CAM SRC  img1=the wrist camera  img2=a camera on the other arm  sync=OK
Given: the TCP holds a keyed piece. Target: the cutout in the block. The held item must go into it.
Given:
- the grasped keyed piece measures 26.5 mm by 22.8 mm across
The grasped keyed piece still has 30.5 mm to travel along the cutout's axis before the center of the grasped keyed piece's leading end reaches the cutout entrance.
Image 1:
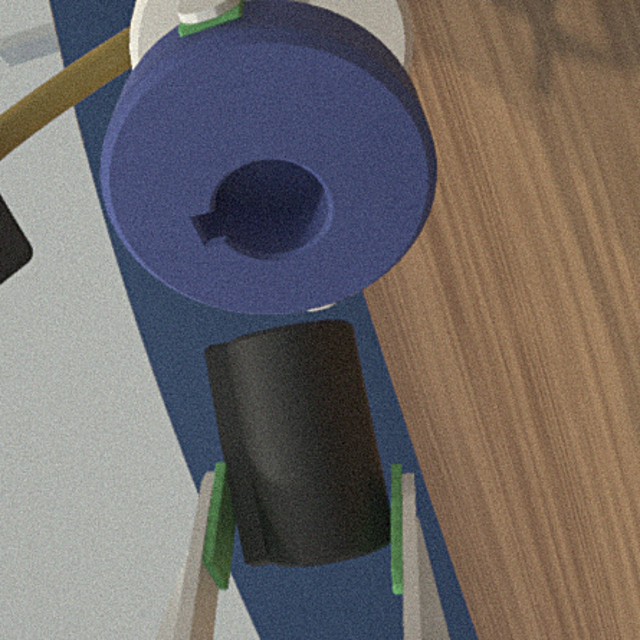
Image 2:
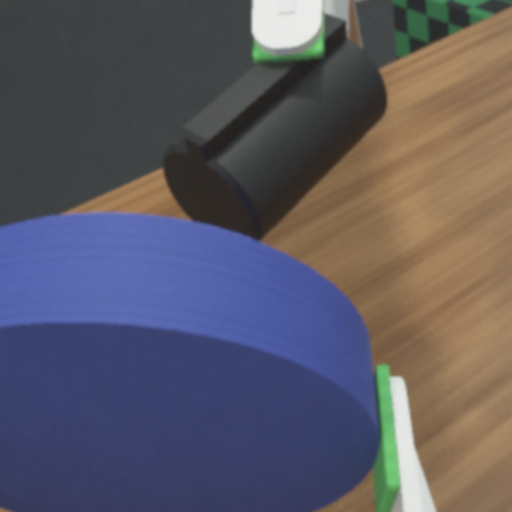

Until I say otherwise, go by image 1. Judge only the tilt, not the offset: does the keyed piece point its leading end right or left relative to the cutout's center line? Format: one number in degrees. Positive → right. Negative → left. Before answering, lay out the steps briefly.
Leading end at [288, 332]
30 mm back along its center line: [321, 499]
If it were straight, that would be at [295, 470]
The difference has a component of 27.5 px right
At about 6.2 px/mm, that's 27.5 / 6.2 = 4.4 mm
Its back end leans asin(4.4 / 30) = 8° that way, so its leading end points left
So: -8
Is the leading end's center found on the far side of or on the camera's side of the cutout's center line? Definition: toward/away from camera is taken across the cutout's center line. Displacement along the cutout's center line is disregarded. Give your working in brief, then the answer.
Image 1: leading end at [288, 332], cutout at [271, 211]
Image 2: leading end at [206, 201], cutout at [164, 348]
Let g be the gap along the axis, d the offset away from image 1's camera, and s the offset to the right in image 1
s ≈ 2.8 mm
In image 1 it looks 21.2 mm out along the axis: 0.57 g + 0.82 d - 0.01 s = 21.2
In image 2 it looks 25.7 mm out along the axis: 0.85 g + 0.21 d - 0.47 s = 25.7
Solving: g = 30.7 mm, d = 4.6 mm
So: Far side
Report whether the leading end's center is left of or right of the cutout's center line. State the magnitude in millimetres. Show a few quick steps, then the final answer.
Leading end at [288, 332], cutout at [271, 211]
Gap along the axis ≈ 30.5 mm
Pushed straight in, it lands at [285, 229]
Its miss has a component of 13.6 px right
Scale that way ≈ 4.83 px/mm
Offset = 13.6 / 4.83 = 2.8 mm
So: Right, 2.8 mm
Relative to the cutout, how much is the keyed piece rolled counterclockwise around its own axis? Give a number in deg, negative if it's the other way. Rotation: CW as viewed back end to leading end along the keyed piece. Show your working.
Across its leading end, its midline runs from [221, 344] to [356, 319]
Matched to the cutout, that would run from [224, 344] to [355, 318]
So it's rolled about 9° clockwise
So: -9
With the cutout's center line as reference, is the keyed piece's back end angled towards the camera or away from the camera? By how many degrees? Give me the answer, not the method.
Away, 39 deg
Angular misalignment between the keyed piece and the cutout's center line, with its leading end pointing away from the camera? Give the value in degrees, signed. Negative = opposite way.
-39
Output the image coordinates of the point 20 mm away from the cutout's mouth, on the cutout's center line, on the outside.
[271, 273]
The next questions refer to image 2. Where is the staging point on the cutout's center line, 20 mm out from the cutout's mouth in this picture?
[171, 244]
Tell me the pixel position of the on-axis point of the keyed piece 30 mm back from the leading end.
[312, 103]
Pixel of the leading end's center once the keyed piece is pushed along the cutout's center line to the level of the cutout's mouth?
[200, 352]
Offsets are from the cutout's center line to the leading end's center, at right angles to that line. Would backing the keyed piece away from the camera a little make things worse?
Yes
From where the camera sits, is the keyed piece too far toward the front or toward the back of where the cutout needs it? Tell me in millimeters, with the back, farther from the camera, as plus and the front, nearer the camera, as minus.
+0.7 mm
